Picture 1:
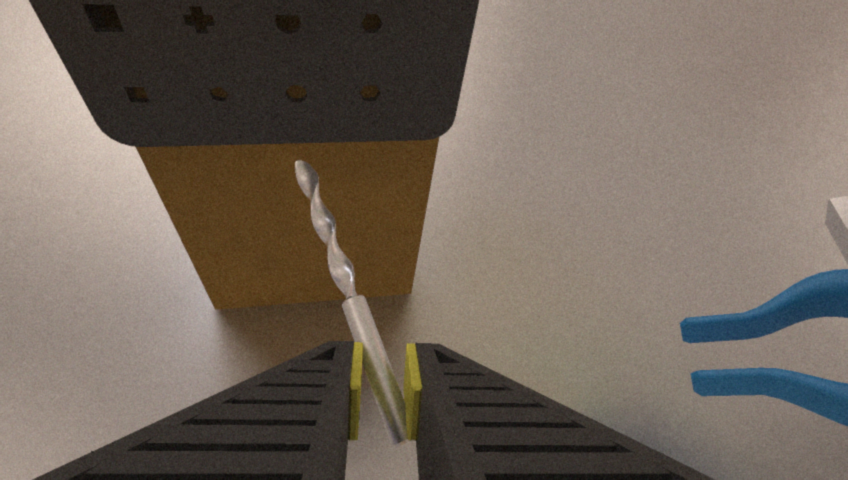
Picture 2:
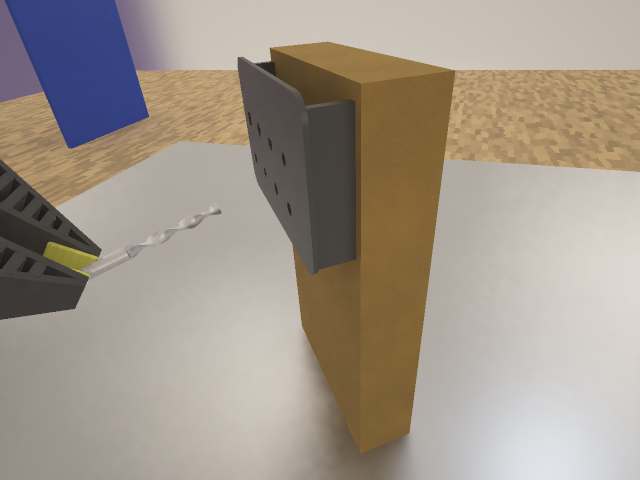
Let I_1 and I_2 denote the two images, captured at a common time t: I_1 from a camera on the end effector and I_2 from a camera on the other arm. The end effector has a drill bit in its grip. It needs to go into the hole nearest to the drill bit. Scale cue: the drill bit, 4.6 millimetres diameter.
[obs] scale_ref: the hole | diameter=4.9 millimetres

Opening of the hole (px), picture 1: (296, 93)
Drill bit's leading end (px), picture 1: (303, 164)
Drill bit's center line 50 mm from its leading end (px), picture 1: (384, 385)
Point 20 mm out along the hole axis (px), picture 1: (296, 150)
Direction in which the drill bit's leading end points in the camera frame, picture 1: [-0.38, -0.83, 0.40]
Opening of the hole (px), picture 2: (276, 188)
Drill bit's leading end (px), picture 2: (218, 208)
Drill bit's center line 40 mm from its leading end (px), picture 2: (107, 263)
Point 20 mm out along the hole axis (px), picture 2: (222, 199)
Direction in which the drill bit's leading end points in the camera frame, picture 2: [0.80, -0.47, 0.37]
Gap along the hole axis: 22.1 mm
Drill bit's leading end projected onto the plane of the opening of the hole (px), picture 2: (277, 195)
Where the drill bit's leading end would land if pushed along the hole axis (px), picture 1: (302, 102)
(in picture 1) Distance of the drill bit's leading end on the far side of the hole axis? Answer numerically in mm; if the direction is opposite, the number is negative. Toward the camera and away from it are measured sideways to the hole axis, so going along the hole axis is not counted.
2.3
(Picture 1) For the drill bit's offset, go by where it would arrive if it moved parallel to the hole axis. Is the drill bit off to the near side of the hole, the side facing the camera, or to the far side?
far
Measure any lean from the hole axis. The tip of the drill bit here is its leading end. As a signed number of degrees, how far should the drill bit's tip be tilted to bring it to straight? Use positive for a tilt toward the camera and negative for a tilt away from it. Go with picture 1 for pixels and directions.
-8°
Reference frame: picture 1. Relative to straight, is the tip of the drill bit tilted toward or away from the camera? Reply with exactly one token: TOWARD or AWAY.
TOWARD
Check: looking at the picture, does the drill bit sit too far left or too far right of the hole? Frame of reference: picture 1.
Too far right
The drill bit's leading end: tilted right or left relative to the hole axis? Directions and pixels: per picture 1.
Left
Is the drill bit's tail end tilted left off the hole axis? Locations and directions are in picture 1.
No
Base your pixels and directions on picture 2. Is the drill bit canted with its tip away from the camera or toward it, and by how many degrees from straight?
Tip away from the camera, 10°
